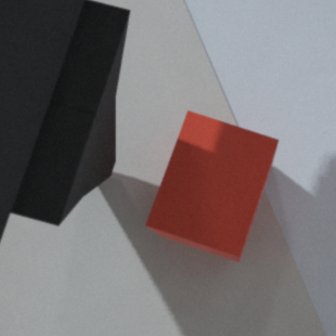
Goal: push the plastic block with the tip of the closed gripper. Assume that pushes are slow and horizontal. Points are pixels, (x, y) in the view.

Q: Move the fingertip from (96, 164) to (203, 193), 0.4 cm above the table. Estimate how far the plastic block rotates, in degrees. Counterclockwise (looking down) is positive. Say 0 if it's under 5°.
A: 0
